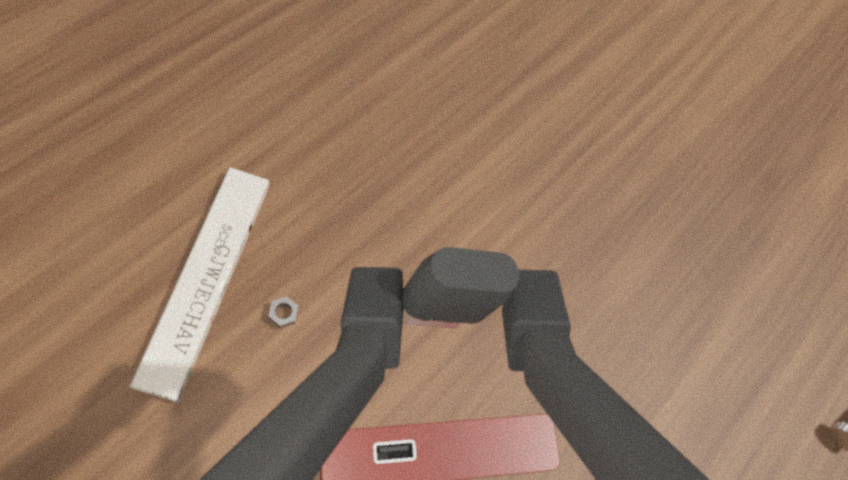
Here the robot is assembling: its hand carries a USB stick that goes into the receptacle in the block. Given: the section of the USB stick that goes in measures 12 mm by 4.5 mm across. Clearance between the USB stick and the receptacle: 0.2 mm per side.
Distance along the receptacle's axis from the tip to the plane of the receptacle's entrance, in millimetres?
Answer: Can't tell exactly when looking along the axis: about 68 to 91 mm. A side view would help.

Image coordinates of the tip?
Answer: [430, 317]

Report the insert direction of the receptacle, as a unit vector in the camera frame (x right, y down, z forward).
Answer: [-0.18, 0.36, 0.92]

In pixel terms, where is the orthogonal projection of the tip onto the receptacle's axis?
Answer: [448, 433]

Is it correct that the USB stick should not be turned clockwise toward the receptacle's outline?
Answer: Yes

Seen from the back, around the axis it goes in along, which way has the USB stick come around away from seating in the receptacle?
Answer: Clockwise

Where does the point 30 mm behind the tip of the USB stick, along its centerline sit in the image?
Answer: [471, 273]

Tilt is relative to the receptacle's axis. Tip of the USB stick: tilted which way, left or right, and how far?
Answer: 4° to the left

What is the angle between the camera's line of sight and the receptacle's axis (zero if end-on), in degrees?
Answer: 8°

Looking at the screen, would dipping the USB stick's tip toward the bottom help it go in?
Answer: No

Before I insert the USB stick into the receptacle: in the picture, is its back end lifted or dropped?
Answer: Lifted

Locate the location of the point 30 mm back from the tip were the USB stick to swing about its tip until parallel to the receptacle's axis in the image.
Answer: [462, 277]

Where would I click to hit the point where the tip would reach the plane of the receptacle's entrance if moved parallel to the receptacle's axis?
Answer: [384, 375]

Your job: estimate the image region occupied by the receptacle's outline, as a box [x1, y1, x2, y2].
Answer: [375, 442, 413, 461]

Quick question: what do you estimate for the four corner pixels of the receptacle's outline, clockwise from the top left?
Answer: [375, 445], [412, 442], [413, 457], [376, 461]

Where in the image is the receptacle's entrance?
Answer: [394, 451]

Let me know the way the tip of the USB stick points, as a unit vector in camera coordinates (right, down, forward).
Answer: [-0.24, 0.38, 0.89]

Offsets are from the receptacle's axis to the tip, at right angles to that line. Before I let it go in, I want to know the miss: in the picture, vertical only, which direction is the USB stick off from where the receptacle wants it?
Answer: Up

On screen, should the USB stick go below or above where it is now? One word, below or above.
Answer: below

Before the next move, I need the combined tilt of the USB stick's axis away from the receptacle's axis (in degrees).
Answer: 4°
